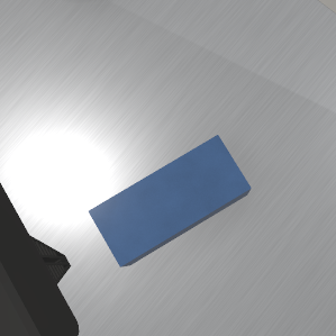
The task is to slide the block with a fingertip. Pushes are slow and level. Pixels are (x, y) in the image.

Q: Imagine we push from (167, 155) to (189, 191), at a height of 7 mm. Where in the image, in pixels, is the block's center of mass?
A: (172, 202)

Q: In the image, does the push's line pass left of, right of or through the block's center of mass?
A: Right of it

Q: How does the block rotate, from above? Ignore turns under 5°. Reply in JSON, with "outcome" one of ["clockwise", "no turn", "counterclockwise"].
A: {"outcome": "clockwise"}
